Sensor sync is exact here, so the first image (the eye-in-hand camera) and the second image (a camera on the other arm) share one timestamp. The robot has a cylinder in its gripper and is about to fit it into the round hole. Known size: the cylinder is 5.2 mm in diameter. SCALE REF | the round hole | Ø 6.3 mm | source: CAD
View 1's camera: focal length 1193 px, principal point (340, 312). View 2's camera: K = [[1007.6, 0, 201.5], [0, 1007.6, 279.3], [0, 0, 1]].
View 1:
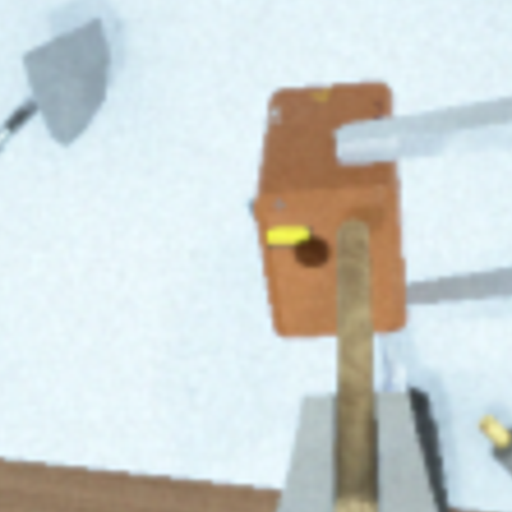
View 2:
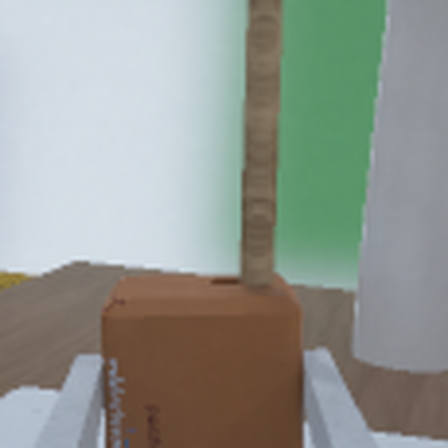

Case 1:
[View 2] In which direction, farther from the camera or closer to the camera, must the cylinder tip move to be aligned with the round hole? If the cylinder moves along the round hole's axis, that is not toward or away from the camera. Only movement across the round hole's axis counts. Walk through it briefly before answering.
View 2: tip at (256, 285), round hole at (230, 281)
View 1: tip at (353, 231), round hole at (312, 252)
Let g be the gap along the axis, d the offset away from view 2's camera, and s the offset to the right in view 2
s ≈ 4.1 mm
In view 2 it looks -0.7 mm out along the axis: 0.98 g + 0.18 d = -0.7
In view 1 it looks 6.4 mm across the axis (right is positive): -0.99 d - 0.12 s = 6.4
Solving: g = 0.6 mm, d = -7.0 mm
Answer: farther
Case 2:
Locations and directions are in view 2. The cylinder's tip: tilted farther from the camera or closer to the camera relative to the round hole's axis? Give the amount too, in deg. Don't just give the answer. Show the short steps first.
If it were straight, the cylinder would be seen about 79° from end-on
It's seen about 78° from end-on
Its rear end leans 79 - 78 = 1° closer to the camera, so its tip points farther from the camera
Answer: farther, 1 degree
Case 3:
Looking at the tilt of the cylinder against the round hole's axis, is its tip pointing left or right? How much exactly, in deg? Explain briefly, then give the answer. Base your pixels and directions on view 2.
Tip at (256, 285)
30 mm back along its center line: (262, 84)
If it were straight, that would be at (254, 84)
The difference has a component of 8.1 px right
At about 6.83 px/mm, that's 8.1 / 6.83 = 1.2 mm
Its rear end leans asin(1.2 / 30) = 2° that way, so its tip points left
Answer: left, 2 degrees
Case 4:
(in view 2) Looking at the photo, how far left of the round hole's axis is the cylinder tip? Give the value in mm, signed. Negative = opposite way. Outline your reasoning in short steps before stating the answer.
Tip at (256, 285), round hole at (230, 281)
Gap along the axis ≈ 0.6 mm
Pushed straight in, it lands at (256, 289)
Its miss has a component of 26.3 px right
Scale that way ≈ 6.42 px/mm
Offset = 26.3 / 6.42 = 4.1 mm
Answer: -4.1
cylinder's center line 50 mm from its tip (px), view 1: (355, 431)
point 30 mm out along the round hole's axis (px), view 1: (304, 367)
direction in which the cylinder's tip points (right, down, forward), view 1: [0.00, -0.56, 0.83]
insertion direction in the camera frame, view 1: [0.02, -0.60, 0.80]
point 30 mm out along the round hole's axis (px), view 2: (227, 89)
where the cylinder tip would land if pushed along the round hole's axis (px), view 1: (353, 229)
